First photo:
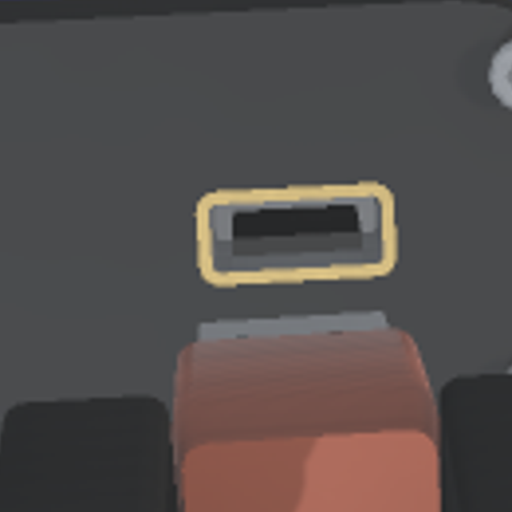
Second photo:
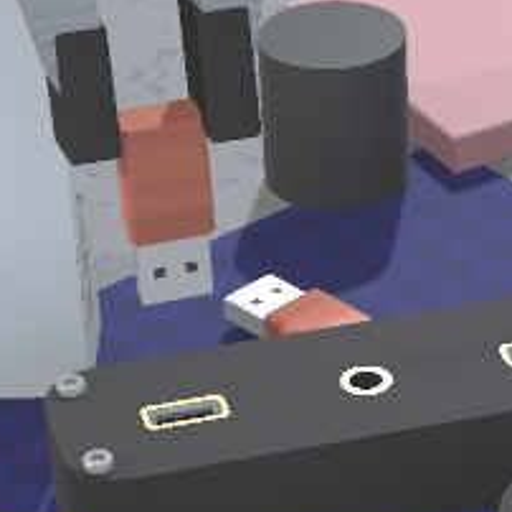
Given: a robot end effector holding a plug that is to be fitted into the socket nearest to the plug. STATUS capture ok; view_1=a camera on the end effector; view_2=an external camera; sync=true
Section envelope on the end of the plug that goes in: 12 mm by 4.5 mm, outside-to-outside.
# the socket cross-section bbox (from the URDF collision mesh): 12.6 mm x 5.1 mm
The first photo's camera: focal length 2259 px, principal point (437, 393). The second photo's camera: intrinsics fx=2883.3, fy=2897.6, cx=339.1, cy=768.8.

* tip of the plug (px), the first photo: (293, 349)
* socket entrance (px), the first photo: (296, 234)
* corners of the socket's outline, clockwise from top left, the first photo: (207, 204), (380, 195), (384, 263), (212, 273)
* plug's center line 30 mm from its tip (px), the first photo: (310, 494)
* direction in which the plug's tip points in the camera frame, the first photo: [-0.09, -0.27, 0.96]
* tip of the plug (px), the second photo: (175, 293)
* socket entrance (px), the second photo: (185, 412)
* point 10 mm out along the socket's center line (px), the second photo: (181, 361)
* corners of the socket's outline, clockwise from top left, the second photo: (145, 410), (217, 397), (224, 413), (151, 426)
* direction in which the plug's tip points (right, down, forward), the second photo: [0.05, 0.76, 0.65]
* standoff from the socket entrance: 21.0 mm
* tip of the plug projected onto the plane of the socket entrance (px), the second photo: (184, 400)
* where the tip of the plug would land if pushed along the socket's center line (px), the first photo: (290, 280)

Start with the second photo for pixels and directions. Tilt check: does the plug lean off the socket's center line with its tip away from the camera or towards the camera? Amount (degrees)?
0°

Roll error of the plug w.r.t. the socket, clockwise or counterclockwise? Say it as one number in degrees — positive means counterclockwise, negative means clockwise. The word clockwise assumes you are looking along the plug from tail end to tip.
0

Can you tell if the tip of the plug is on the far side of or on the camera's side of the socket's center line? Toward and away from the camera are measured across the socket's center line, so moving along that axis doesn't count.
far side

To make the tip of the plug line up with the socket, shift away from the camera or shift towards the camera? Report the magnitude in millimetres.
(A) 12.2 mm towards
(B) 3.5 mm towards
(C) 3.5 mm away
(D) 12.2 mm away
B

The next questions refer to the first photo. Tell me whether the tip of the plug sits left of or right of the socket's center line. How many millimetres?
left, 0.5 mm
